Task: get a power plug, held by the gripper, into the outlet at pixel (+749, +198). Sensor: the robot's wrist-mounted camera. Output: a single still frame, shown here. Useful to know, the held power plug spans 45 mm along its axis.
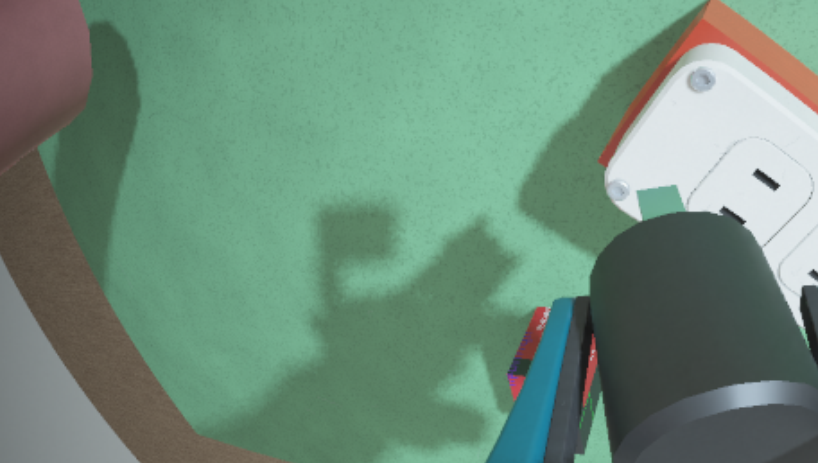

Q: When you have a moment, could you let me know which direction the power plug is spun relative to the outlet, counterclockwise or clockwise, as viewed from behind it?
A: Counterclockwise
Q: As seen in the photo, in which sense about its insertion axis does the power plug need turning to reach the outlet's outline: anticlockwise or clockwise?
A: clockwise
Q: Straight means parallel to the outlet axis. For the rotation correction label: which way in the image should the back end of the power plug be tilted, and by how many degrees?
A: Left, 17.5°
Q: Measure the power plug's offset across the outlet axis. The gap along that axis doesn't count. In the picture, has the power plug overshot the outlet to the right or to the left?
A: It has overshot to the left.
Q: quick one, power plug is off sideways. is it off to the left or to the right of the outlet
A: to the left
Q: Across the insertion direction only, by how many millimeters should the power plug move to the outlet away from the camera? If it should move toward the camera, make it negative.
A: +15 mm
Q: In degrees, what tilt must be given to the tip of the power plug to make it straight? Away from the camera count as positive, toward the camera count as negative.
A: +4.9°
